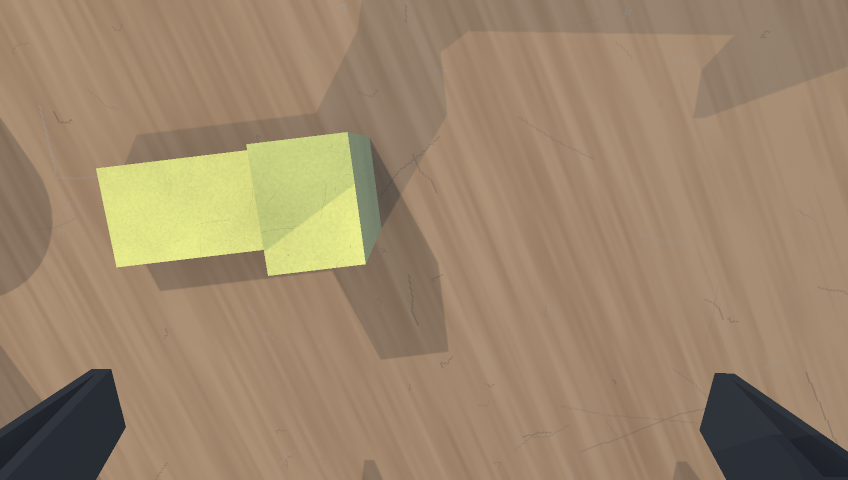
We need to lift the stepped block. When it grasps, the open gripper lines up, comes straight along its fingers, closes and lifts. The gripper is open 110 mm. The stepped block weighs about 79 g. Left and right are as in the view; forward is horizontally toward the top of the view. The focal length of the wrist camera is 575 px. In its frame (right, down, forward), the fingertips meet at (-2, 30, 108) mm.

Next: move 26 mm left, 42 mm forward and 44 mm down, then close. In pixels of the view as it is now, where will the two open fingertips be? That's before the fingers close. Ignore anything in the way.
(90, 165) and (529, 169)

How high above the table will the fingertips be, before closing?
59 mm

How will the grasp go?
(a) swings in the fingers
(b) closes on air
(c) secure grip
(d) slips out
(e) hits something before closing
c
